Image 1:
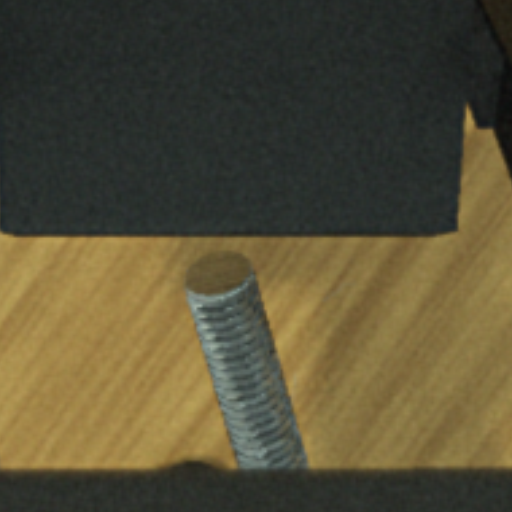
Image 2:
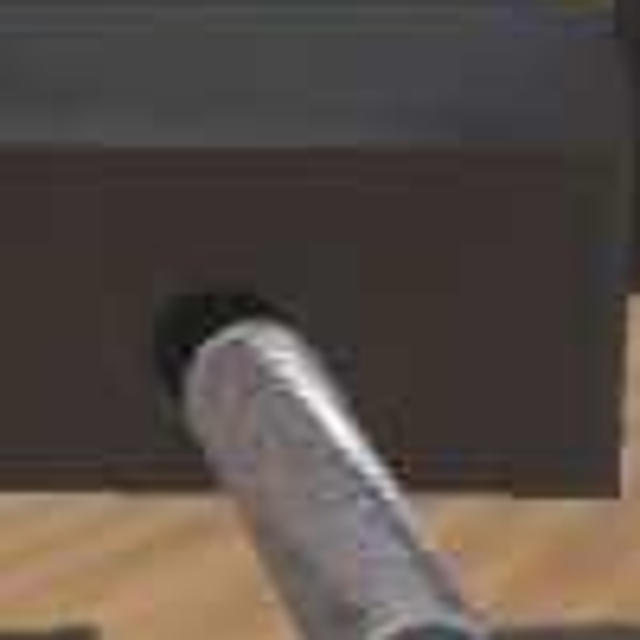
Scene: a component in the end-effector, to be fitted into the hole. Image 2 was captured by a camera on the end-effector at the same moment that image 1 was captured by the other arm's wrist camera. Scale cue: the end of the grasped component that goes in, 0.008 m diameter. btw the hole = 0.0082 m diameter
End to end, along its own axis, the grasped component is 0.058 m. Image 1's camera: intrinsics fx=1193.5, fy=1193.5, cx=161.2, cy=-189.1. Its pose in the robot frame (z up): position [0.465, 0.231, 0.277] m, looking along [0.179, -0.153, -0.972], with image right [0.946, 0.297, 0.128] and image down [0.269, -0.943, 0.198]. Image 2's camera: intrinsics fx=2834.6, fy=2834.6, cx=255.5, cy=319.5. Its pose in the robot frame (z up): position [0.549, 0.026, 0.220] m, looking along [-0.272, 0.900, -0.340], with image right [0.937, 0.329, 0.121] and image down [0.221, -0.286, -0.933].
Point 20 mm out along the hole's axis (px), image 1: (194, 320)
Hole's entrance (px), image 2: (221, 359)
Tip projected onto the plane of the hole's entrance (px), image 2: (257, 305)
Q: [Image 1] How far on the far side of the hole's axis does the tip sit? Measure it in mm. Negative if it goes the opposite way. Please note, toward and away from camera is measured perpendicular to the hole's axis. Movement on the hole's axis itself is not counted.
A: -3
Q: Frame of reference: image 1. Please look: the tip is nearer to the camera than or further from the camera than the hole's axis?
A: Nearer
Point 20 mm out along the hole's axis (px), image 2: (204, 512)
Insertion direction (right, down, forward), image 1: [0.00, -0.97, -0.26]
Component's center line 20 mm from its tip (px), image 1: (261, 423)
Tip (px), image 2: (251, 384)
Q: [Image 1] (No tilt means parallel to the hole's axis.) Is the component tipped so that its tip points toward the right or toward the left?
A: Its tip points toward the left.
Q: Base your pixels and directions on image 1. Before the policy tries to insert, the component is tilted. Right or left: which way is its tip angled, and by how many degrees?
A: Left, 15 degrees
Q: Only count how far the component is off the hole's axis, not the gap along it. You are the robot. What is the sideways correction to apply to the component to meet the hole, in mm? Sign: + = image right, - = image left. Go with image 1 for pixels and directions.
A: -2 mm
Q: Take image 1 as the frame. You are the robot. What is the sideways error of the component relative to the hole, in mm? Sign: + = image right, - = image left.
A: +2 mm
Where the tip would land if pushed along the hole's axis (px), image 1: (218, 179)
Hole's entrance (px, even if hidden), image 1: (196, 160)
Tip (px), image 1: (217, 272)
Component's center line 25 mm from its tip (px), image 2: (367, 594)
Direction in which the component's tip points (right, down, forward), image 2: [-0.22, -0.38, 0.90]
